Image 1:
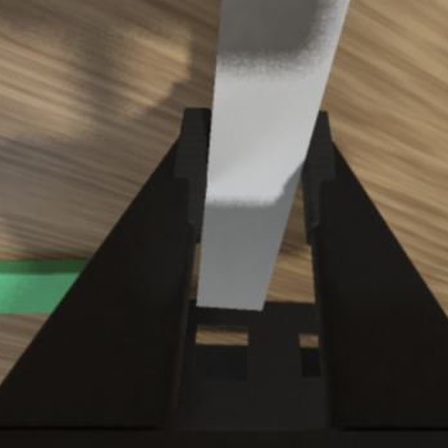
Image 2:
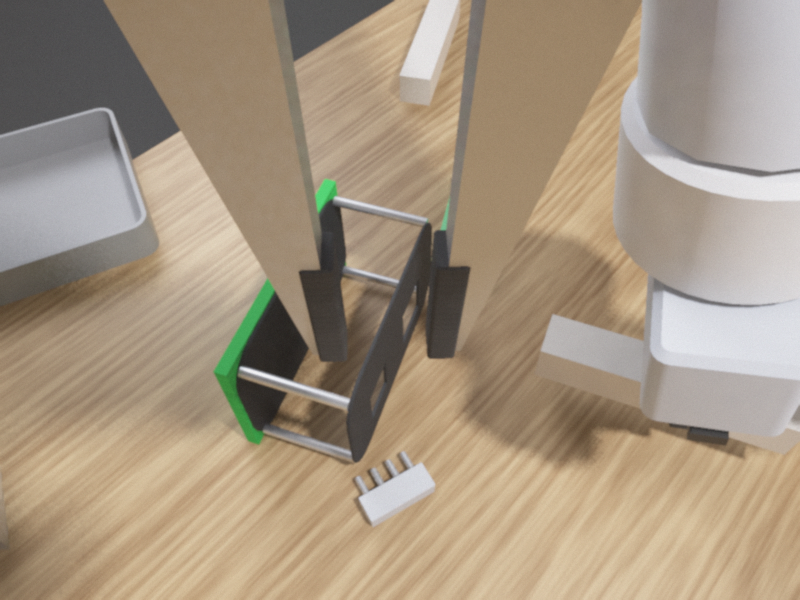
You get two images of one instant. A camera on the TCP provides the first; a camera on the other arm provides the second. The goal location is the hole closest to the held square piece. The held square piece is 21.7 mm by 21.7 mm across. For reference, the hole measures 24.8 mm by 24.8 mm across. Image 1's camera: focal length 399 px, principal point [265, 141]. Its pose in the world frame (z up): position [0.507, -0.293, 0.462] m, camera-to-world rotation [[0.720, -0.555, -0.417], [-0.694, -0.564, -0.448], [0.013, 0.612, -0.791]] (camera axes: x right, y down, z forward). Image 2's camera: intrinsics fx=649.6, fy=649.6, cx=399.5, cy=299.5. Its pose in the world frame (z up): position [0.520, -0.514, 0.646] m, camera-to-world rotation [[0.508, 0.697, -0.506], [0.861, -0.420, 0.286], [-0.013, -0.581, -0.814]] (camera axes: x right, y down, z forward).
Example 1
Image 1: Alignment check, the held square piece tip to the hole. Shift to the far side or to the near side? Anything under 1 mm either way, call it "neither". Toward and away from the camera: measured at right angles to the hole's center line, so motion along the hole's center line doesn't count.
far side
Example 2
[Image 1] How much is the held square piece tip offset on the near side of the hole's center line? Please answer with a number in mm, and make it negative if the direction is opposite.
5.8
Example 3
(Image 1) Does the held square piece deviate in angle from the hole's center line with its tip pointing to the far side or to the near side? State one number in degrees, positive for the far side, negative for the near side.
1
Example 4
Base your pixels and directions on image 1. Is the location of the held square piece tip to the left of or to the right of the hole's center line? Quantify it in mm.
2.1 mm right
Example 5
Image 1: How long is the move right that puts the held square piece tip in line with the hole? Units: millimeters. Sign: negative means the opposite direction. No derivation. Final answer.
-2.1
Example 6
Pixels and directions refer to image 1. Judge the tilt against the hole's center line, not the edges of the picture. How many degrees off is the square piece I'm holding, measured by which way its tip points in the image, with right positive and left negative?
-3°
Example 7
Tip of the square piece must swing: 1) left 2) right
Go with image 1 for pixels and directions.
2
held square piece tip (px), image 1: [231, 278]
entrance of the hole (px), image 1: [221, 351]
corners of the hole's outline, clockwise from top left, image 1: [197, 324], [248, 326], [246, 380], [190, 379]
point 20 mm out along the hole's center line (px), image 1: [222, 329]
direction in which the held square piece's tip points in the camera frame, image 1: [-0.15, 0.77, 0.62]
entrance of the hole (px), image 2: [411, 311]
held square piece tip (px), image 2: [543, 344]
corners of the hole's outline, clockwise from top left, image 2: [419, 278], [418, 306], [403, 343], [403, 316]
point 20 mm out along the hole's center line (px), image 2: [449, 321]
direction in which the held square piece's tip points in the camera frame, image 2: [-0.93, -0.29, 0.25]
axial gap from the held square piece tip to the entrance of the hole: 67.1 mm
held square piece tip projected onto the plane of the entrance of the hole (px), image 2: [409, 308]
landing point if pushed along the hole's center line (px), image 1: [224, 364]
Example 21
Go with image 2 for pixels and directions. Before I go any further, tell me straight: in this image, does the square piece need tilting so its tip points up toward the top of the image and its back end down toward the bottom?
No
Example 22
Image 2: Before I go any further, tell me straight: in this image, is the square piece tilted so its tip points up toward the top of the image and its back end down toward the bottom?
Yes
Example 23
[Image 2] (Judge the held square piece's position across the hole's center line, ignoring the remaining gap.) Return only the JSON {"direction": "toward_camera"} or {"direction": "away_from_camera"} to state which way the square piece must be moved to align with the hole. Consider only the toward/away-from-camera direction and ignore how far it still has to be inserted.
{"direction": "away_from_camera"}
